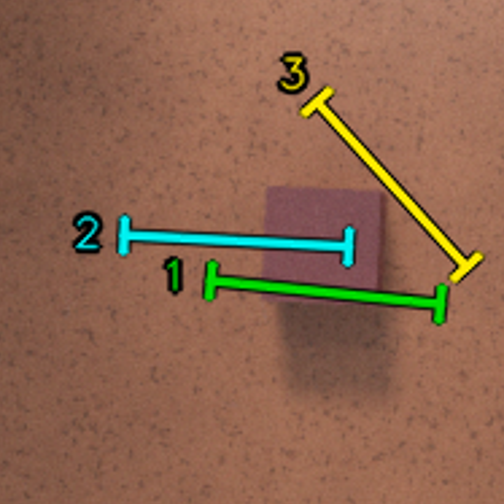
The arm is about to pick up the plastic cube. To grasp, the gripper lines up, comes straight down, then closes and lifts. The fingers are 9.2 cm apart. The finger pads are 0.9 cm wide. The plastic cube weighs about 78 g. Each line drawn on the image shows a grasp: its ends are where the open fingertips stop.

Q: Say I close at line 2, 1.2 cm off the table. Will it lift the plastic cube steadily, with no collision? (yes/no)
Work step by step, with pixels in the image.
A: Open fingertips: (124, 235) and (348, 246)
Way in: a finger hits the plastic cube at (344, 236).
Answer: no
